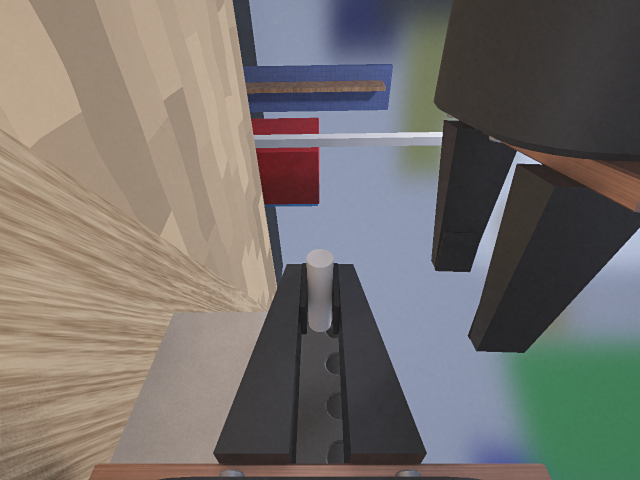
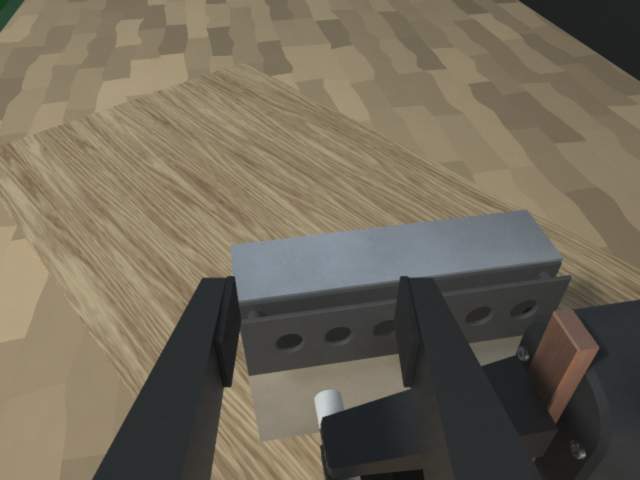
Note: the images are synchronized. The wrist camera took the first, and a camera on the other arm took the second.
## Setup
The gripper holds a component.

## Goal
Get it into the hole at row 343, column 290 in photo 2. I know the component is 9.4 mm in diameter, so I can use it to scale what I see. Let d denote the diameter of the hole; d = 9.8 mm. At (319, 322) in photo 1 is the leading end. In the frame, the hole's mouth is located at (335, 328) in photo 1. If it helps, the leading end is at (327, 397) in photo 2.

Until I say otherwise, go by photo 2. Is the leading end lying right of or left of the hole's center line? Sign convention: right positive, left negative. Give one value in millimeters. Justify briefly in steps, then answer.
Leading end at (327, 397), hole at (290, 343)
Gap along the axis ≈ 19.2 mm
Pushed straight in, it lands at (318, 351)
Its miss has a component of 26.9 px right
Scale that way ≈ 2.76 px/mm
Offset = 26.9 / 2.76 = 9.7 mm
Final answer: 9.7

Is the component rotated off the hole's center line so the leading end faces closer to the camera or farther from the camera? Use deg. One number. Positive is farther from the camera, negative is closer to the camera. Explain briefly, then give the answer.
If it were straight, the component would be seen about 60° from end-on
It's seen about 59° from end-on
Its tail end leans 60 - 59 = 1° closer to the camera, so its leading end points farther from the camera
Final answer: 1

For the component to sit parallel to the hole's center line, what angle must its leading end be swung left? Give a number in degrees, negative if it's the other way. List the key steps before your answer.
Leading end at (327, 397)
10 mm back along its center line: (333, 424)
If it were straight, that would be at (333, 424)
The difference has a component of 0.1 px right
At about 3.06 px/mm, that's 0.1 / 3.06 = 0.0 mm
Its tail end leans asin(0.0 / 10) = 0° that way
Final answer: 0

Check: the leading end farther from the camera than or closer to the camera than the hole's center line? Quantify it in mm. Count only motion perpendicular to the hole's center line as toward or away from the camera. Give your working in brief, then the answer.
Photo 2: leading end at (327, 397), hole at (290, 343)
Photo 1: leading end at (319, 322), hole at (335, 328)
Let g be the gap along the axis, d the offset away from photo 2's camera, and s the offset to the right in photo 2
s ≈ 9.8 mm
In photo 2 it looks 19.9 mm out along the axis: 0.81 g + 0.59 d - 0.02 s = 19.9
In photo 1 it looks -6.5 mm across the axis (right is positive): -0.99 d + 0.13 s = -6.5
Solving: g = 19.1 mm, d = 7.9 mm
Final answer: 7.9 mm farther
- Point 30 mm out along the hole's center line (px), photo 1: (336, 286)
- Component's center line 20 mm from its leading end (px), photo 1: (319, 290)
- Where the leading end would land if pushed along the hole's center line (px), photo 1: (320, 348)
